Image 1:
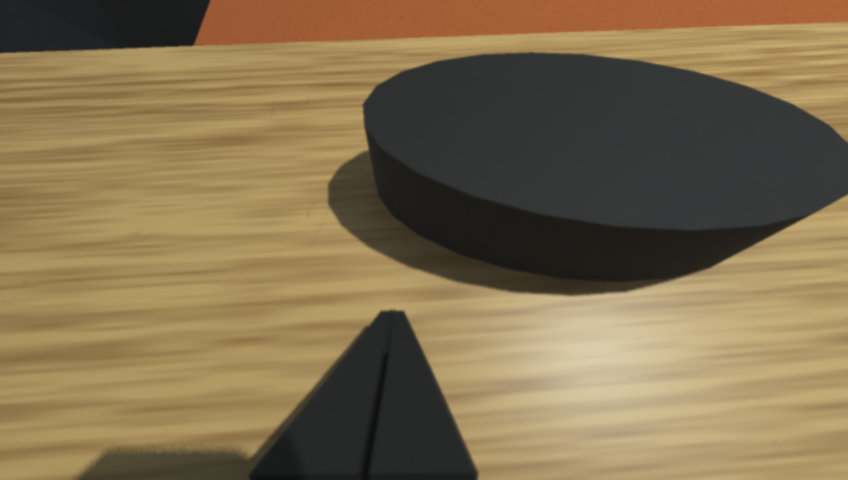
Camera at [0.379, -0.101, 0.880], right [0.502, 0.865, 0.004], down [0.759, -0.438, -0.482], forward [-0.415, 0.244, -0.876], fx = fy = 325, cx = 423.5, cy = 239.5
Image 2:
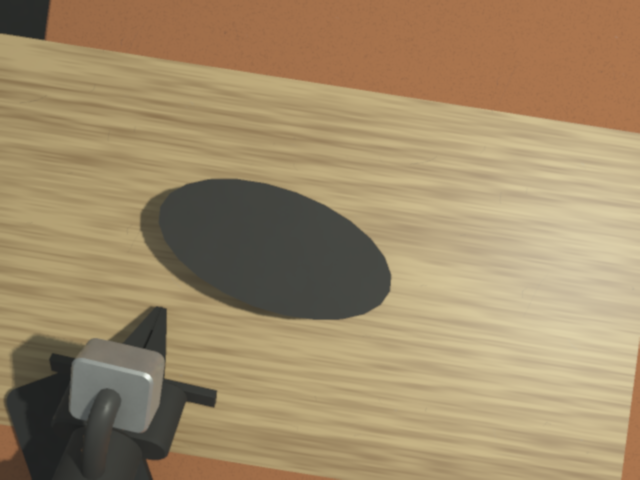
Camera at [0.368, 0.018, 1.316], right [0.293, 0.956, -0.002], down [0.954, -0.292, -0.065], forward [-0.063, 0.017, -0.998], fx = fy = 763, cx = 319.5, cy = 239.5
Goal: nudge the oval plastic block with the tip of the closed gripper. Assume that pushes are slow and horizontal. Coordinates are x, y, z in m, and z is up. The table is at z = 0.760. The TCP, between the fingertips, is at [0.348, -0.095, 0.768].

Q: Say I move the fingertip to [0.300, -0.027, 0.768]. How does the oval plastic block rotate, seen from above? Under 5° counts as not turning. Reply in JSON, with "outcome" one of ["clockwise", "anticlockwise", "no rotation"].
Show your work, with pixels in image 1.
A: The push goes from [393, 321] to [476, 155].
In image 1, it goes mostly up.
The center of mass is at [574, 164]. Projected to the push's height, it's at [562, 183].
The push's line passes left of the center of mass.
Pushing up, left of the center of mass, turns it clockwise.
Answer: {"outcome": "clockwise"}
